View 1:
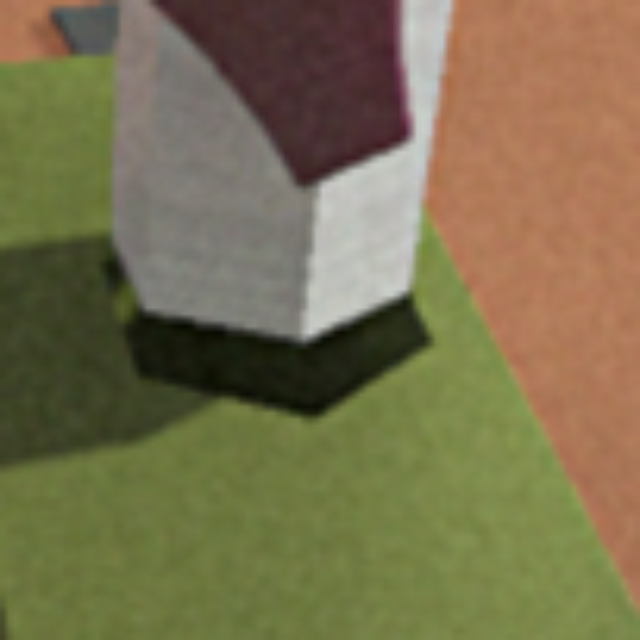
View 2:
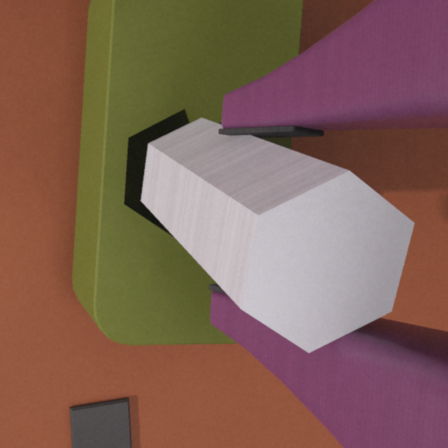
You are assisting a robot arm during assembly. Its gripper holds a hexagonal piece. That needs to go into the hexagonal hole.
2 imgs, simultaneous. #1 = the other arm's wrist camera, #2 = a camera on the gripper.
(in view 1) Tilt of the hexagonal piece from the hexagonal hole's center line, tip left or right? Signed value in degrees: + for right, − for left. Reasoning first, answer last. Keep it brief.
Tip at [257, 262]
10 mm back along its center line: [267, 149]
If it were straight, that would be at [269, 162]
The difference has a component of 3.5 px left
At about 12.8 px/mm, that's 3.5 / 12.8 = 0.3 mm
Its back end leans asin(0.3 / 10) = 2° that way, so its tip points right
Answer: 2

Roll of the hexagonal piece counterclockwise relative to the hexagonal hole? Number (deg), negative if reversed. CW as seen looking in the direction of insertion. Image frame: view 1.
0

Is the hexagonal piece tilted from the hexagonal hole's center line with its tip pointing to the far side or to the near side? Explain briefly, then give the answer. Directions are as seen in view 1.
If it were straight, the hexagonal piece would be seen about 51° from end-on
It's seen about 63° from end-on
Its back end leans 63 - 51 = 12° to the far side, so its tip points to the near side
Answer: near side

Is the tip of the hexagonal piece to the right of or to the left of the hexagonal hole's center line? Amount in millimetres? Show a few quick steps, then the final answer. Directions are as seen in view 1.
Tip at [257, 262], hexagonal hole at [266, 302]
Gap along the axis ≈ 4.4 mm
Pushed straight in, it lands at [252, 303]
Its miss has a component of 13.1 px left
Scale that way ≈ 11.89 px/mm
Offset = 13.1 / 11.89 = 1.1 mm
Answer: 1.1 mm left
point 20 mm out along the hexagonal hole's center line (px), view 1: [291, 100]
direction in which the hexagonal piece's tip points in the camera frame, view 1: [-0.06, 0.79, 0.61]
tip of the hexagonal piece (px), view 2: [192, 175]
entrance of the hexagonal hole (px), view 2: [180, 174]
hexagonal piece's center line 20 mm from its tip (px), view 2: [231, 201]
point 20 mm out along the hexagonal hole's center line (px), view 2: [221, 178]
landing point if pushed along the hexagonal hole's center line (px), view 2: [184, 174]
